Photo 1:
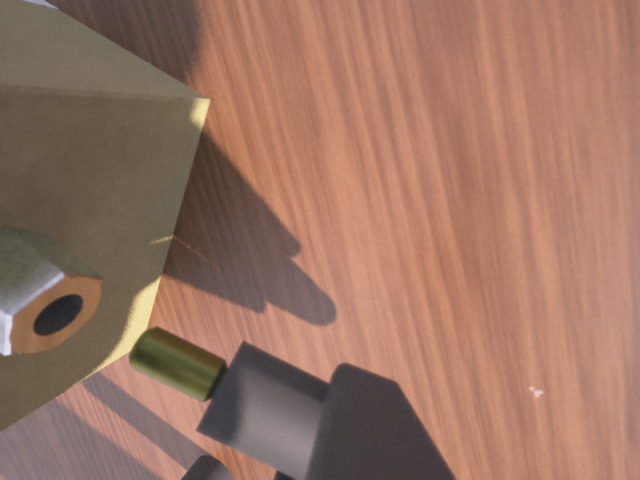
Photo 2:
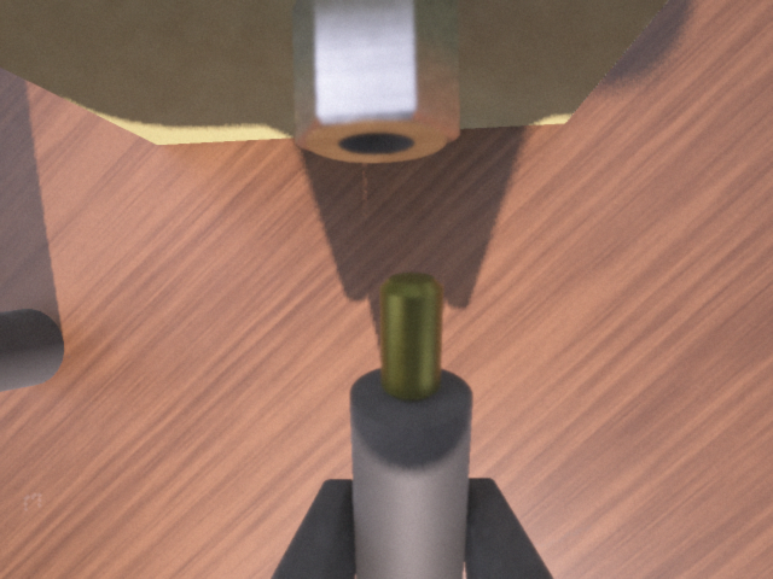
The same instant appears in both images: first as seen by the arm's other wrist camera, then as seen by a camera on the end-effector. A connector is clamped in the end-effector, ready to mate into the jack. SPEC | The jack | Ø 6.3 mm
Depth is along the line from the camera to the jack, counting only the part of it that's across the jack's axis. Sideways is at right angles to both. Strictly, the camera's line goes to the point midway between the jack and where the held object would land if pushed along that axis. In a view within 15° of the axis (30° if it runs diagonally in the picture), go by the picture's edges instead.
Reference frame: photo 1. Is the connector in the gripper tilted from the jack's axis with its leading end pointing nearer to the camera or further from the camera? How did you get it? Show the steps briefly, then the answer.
If it were straight, the connector would be seen about 66° from end-on
It's seen about 78° from end-on
Its back end leans 78 - 66 = 12° further from the camera, so its leading end points nearer to the camera
Final answer: nearer

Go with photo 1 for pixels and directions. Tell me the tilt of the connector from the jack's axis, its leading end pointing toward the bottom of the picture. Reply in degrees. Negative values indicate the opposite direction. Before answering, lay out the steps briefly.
Leading end at (138, 343)
20 mm back along its center line: (285, 415)
If it were straight, that would be at (269, 449)
The difference has a component of 39.8 px toward the top of the picture
At about 9.37 px/mm, that's 39.8 / 9.37 = 4.2 mm
Its back end leans asin(4.2 / 20) = 12° that way, so its leading end points toward the bottom of the picture
Final answer: 12

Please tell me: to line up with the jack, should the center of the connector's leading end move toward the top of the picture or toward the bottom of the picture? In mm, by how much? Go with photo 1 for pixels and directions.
down, 3.1 mm
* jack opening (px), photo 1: (59, 314)
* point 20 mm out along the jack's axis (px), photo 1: (176, 413)
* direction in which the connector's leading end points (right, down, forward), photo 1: [-0.89, -0.46, -0.06]
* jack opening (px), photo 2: (376, 144)
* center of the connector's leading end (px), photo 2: (411, 278)
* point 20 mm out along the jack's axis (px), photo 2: (382, 388)
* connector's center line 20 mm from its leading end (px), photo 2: (410, 471)
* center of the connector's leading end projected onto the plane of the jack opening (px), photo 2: (409, 149)
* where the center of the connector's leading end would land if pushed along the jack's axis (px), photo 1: (76, 293)
